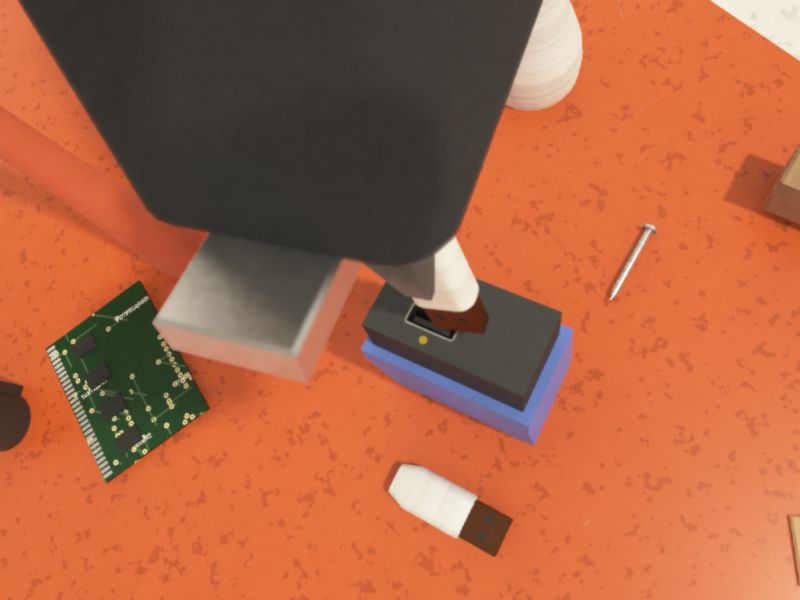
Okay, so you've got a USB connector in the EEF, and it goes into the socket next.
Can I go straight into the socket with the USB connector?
No. Tilt the USB connector's back end 8° right and 12° closer to the camera, pivoting on its tip. Roll it 11° clockwise, as seen from its back end. Move the USB connector 6.4 mm left and 6.1 mm farther from the camera. Then guide it straight in.
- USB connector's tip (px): (462, 322)
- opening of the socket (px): (433, 321)
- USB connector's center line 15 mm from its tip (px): (442, 286)
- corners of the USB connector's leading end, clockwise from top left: (440, 311), (490, 317), (484, 334), (434, 328)
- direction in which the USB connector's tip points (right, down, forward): [0.35, 0.52, 0.78]
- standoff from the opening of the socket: 9.5 mm
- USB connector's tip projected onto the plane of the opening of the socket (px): (465, 337)
